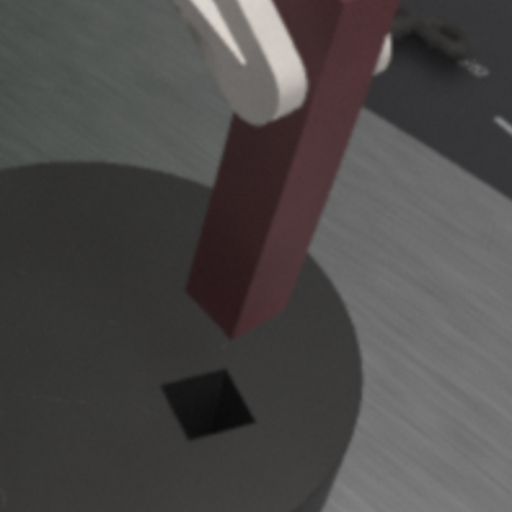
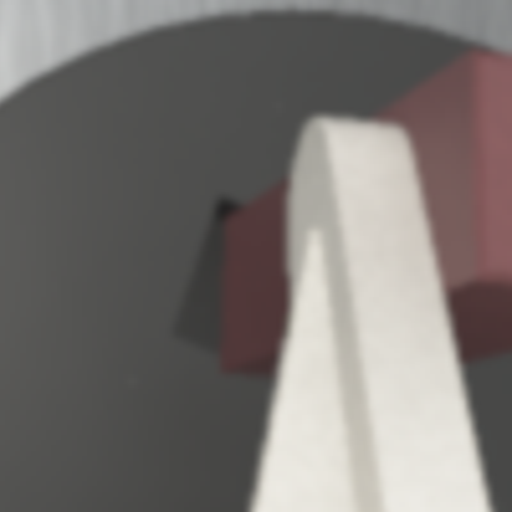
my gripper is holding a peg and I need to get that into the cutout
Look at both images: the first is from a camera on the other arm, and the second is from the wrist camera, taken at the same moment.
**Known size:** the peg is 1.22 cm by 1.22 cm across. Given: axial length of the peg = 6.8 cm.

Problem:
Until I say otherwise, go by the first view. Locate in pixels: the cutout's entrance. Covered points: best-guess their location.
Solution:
(207, 403)
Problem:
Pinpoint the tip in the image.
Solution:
(234, 302)
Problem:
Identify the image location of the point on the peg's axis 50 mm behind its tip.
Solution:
(309, 72)
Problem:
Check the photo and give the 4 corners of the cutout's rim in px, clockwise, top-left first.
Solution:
(159, 385), (225, 368), (256, 422), (188, 441)
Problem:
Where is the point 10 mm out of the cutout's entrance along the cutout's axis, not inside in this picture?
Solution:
(215, 368)
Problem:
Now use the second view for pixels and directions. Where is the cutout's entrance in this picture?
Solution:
(263, 293)
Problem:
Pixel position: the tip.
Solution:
(294, 303)
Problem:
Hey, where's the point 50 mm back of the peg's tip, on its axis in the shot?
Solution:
(482, 219)
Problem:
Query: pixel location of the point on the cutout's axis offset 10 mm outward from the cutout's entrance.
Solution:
(286, 292)
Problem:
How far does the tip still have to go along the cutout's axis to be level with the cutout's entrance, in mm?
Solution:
25 mm
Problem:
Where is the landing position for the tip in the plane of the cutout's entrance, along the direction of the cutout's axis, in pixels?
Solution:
(236, 302)
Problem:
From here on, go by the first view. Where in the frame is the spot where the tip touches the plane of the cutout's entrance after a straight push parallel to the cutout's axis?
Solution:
(213, 394)
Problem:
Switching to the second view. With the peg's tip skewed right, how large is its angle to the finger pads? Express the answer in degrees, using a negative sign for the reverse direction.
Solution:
0
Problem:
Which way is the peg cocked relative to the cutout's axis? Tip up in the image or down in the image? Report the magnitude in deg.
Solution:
down, 6 degrees
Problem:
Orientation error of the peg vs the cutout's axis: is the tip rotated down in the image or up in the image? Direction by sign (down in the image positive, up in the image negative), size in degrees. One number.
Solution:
+6
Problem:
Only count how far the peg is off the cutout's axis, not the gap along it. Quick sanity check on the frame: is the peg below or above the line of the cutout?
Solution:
Below
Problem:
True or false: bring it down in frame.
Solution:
False
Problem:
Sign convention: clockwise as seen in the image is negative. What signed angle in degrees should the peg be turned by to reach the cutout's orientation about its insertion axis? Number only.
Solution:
-17
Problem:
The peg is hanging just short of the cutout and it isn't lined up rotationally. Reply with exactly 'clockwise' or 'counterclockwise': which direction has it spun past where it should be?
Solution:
counterclockwise
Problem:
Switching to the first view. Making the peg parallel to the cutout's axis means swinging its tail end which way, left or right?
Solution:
left
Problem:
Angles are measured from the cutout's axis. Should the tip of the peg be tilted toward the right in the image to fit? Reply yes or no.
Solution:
yes
